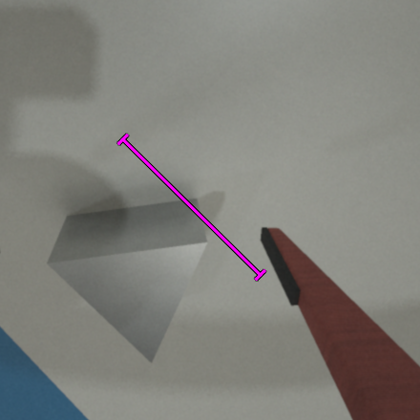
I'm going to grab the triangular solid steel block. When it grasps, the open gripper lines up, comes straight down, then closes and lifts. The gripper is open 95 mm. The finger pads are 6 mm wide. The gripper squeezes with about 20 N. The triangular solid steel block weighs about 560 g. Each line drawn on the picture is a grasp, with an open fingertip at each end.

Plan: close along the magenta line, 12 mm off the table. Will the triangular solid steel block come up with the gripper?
No.
